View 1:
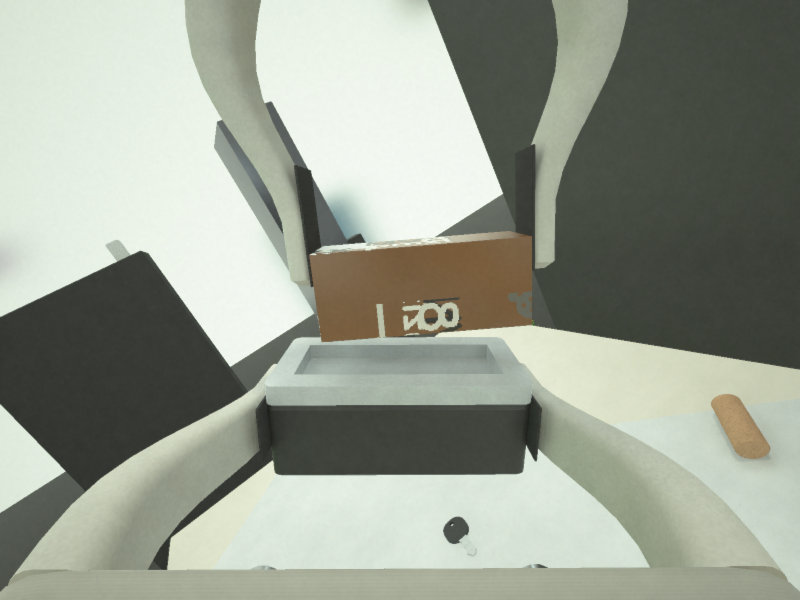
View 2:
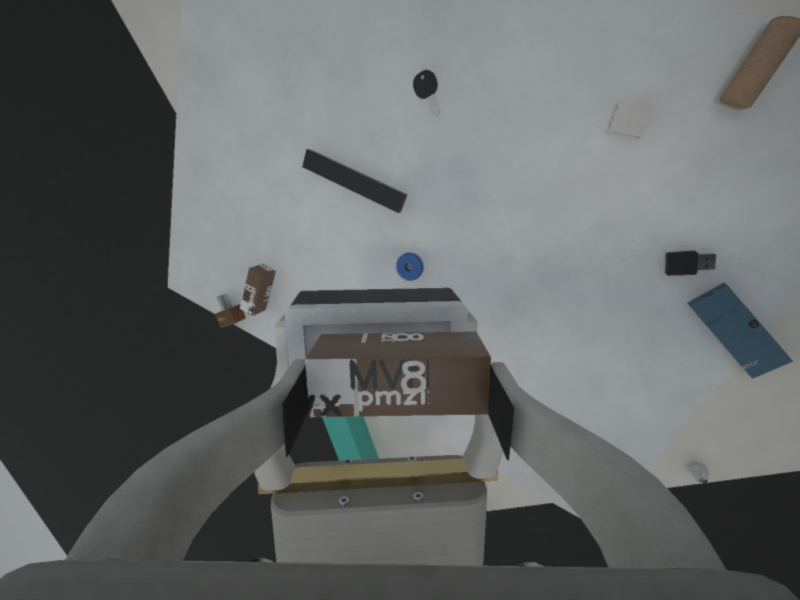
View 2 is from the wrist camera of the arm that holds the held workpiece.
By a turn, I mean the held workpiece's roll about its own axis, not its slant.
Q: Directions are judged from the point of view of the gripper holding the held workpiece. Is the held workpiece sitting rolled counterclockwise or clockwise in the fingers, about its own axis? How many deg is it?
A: Counterclockwise, 2 degrees

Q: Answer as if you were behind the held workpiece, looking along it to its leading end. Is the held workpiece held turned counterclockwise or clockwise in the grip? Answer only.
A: Counterclockwise

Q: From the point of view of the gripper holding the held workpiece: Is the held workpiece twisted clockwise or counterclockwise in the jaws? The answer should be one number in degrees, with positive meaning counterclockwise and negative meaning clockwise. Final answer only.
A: 2

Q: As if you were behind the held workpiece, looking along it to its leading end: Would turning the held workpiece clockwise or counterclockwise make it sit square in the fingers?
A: Clockwise

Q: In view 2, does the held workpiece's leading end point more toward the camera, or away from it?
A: Away
